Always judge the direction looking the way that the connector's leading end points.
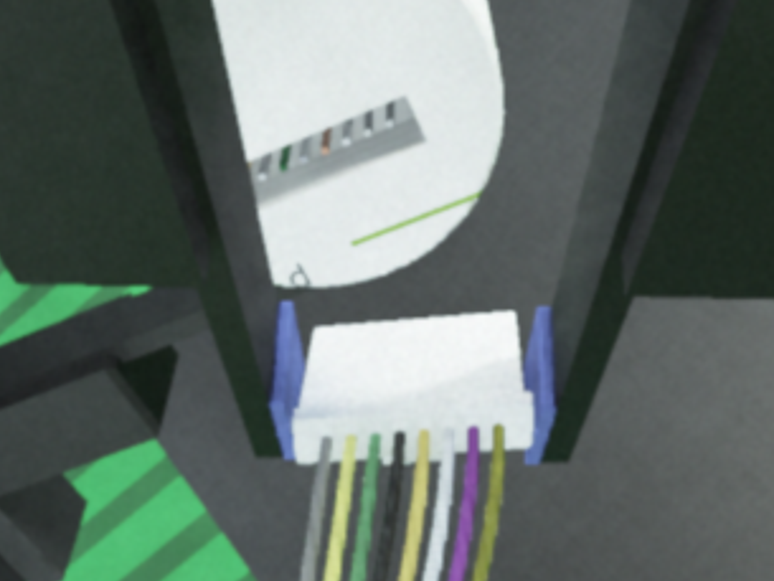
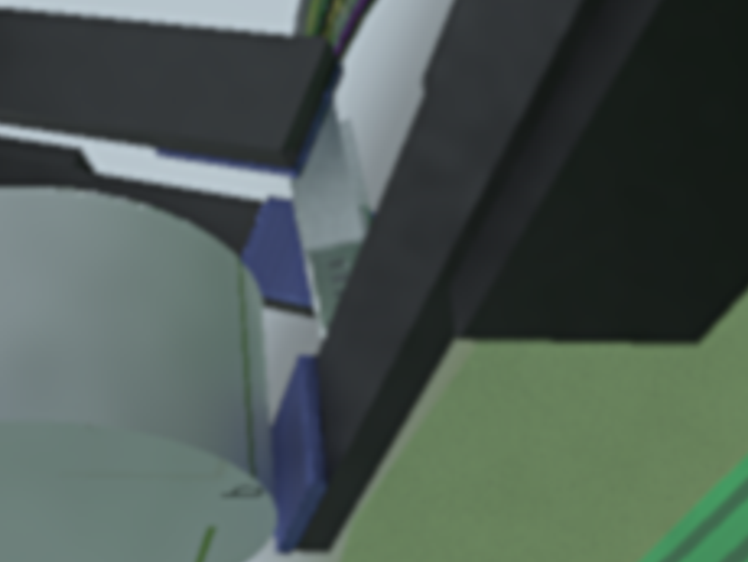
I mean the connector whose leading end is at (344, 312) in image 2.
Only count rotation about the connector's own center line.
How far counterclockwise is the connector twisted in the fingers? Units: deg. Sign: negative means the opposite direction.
7
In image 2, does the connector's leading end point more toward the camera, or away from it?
Toward
